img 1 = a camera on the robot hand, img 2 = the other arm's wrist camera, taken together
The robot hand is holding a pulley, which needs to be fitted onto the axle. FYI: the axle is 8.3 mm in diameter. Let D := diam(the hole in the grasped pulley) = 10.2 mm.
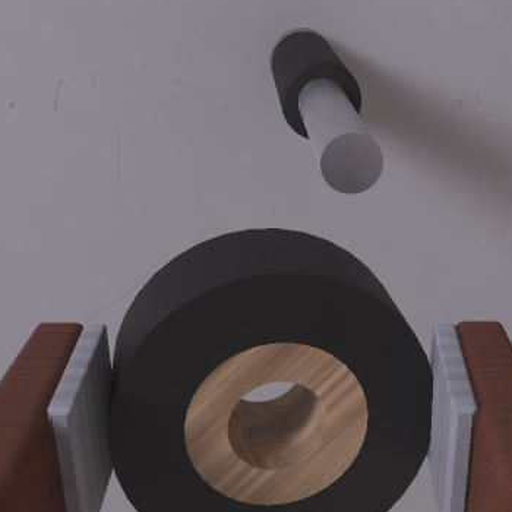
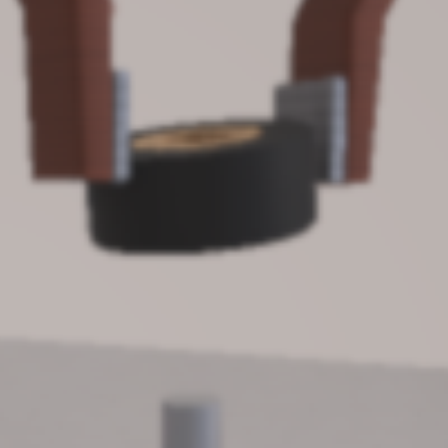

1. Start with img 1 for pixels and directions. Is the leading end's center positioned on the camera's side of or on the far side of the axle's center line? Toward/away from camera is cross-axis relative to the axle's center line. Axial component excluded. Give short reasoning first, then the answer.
Img 1: leading end at x=260, y=362, axle at x=351, y=163
Img 2: leading end at x=203, y=233, axle at x=191, y=399
Let g be the gap along the axis, d the offset away from img 1's camera, and s the offset to the right in img 1
s ≈ -16.4 mm
In img 1 it looks 15.9 mm out along the axis: 0.29 g + 0.93 d + 0.23 s = 15.9
In img 2 it looks 24.4 mm out along the axis: 0.98 g + 0.16 d - 0.15 s = 24.4
Solving: g = 19.9 mm, d = 14.9 mm
Final answer: Far side
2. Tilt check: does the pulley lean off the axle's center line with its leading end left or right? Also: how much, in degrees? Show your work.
Leading end at x=260, y=362
10 mm back along its center line: x=272, y=406
If it were straight, that would be at x=263, y=407
The difference has a component of 8.6 px right
At about 9.53 px/mm, that's 8.6 / 9.53 = 0.9 mm
Its back end leans asin(0.9 / 10) = 5° that way, so its leading end points left
Final answer: 5° left
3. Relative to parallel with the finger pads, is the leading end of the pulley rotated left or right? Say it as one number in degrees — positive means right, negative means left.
-10
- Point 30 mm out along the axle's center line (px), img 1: x=390, y=241
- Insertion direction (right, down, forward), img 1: [-0.09, -0.33, 0.94]
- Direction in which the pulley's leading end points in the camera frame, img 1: [-0.19, -0.33, 0.93]
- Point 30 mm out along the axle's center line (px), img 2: x=192, y=182
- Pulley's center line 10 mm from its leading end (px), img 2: x=198, y=165
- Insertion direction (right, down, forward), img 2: [0.03, 0.97, 0.26]
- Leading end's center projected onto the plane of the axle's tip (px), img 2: x=202, y=367
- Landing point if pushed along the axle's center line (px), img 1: x=256, y=293
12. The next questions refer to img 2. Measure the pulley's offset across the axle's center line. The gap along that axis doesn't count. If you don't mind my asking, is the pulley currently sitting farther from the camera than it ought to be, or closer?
farther
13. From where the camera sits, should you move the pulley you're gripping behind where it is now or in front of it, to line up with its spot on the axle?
In front
